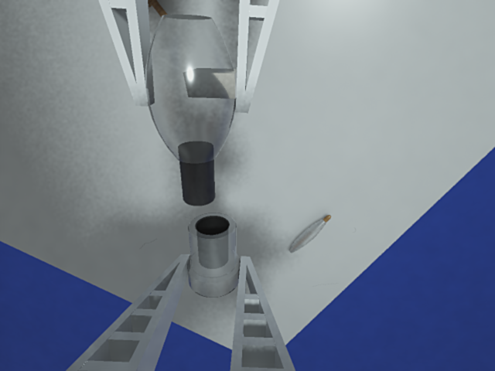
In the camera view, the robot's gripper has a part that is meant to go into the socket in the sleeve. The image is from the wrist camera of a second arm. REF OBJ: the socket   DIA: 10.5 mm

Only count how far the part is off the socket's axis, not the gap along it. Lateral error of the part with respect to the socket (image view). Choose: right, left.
Left
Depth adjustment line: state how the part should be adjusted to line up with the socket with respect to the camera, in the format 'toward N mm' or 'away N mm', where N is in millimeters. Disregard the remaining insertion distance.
toward 1 mm
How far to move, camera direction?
1 mm toward the camera.
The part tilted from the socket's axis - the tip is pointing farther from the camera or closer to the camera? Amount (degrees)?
0.0 degrees
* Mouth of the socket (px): (212, 224)
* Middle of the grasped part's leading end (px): (199, 198)
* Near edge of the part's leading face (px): (199, 206)
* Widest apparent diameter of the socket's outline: 32 px
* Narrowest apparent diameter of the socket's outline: 18 px
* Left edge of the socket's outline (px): (196, 226)
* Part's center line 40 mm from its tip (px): (190, 59)
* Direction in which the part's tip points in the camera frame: [-0.02, 0.90, 0.44]
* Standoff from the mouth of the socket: 9 mm
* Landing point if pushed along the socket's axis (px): (200, 223)
